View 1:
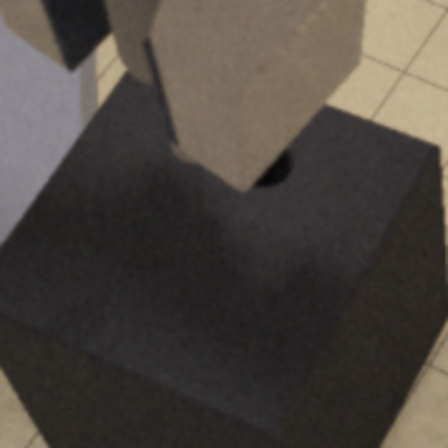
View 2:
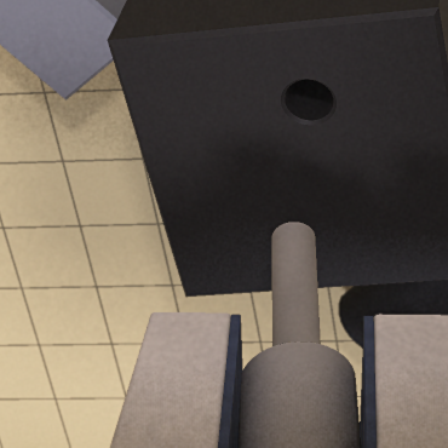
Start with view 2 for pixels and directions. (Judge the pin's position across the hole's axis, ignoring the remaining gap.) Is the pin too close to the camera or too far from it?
Too far
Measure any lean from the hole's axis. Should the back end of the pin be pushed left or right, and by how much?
Left, 9.1°
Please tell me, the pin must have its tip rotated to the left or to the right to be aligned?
To the right.
